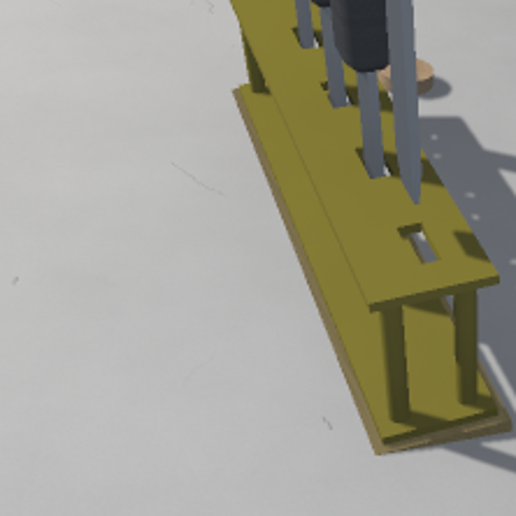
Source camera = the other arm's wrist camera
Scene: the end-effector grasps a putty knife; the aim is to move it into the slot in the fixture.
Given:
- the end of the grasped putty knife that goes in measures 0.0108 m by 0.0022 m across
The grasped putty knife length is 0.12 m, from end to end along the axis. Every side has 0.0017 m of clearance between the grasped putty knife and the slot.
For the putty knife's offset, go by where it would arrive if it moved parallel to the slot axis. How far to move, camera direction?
4.0 mm toward the camera.
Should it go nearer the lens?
Yes
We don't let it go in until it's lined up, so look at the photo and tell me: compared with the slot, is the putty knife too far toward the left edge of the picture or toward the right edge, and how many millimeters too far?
Toward the left edge, 1.1 mm
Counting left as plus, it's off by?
1.1 mm
